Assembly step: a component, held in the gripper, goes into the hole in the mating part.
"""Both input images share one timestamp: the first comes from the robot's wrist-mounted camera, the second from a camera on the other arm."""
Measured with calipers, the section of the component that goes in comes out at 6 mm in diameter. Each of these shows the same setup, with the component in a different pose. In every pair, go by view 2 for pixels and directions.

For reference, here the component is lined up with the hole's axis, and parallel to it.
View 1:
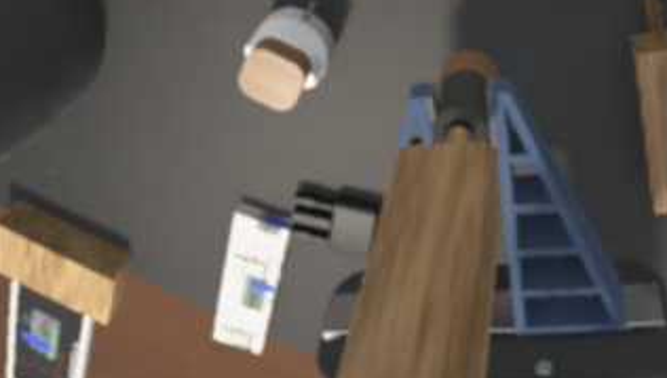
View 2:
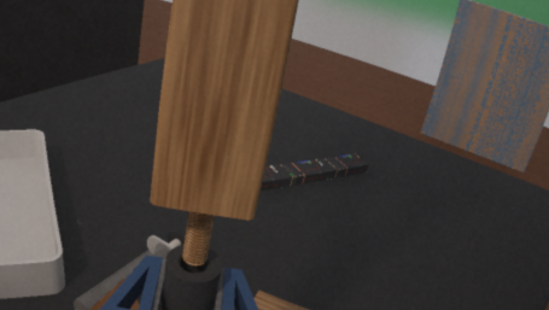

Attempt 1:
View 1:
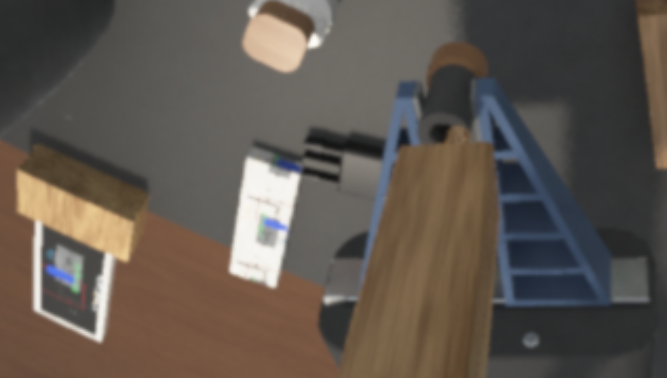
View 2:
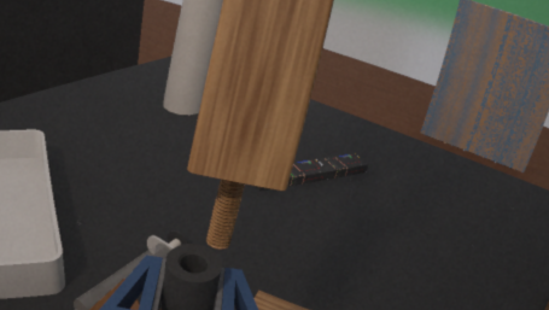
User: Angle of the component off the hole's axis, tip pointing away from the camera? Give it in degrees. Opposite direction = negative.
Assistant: -7.8
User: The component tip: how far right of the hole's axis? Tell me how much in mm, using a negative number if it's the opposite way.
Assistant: 5.0
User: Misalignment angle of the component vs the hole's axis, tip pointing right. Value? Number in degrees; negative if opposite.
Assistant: -2.7
